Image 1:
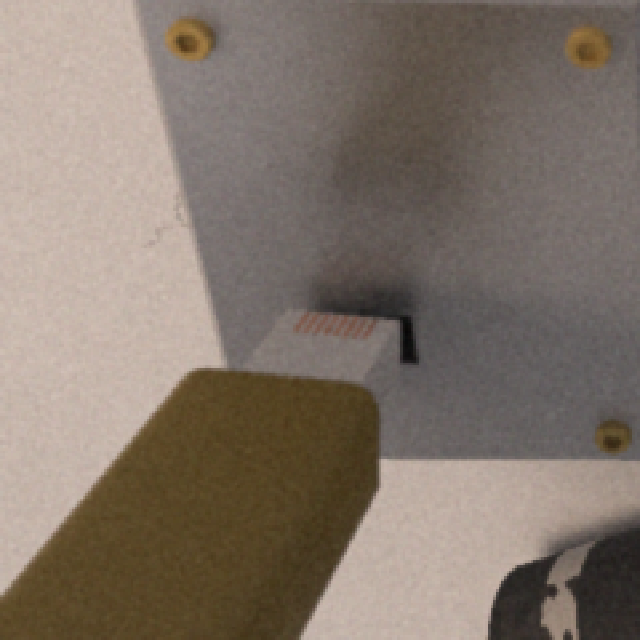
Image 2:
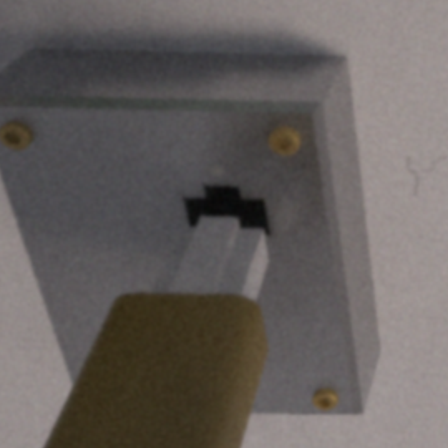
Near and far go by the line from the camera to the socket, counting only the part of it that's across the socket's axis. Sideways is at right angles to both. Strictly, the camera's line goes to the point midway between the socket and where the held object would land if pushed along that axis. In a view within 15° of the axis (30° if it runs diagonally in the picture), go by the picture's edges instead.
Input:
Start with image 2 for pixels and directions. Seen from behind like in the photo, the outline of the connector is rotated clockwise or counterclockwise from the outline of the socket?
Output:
clockwise
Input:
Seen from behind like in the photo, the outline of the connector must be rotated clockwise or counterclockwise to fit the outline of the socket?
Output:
counterclockwise
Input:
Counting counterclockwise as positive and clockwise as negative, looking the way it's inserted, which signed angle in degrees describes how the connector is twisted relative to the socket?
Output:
-4°
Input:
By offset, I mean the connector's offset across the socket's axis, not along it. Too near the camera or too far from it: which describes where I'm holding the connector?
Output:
Too far from it.
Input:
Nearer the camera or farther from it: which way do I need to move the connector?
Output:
Nearer the camera.
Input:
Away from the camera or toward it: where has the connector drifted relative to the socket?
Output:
Away from it
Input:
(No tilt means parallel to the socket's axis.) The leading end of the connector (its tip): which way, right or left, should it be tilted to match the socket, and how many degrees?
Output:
Right, 7°
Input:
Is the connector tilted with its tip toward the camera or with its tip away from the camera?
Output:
It's tilted 6° with its tip toward the camera.
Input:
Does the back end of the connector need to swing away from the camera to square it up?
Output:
No
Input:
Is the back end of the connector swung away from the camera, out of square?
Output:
Yes
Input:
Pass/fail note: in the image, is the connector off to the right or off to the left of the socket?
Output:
Off to the right
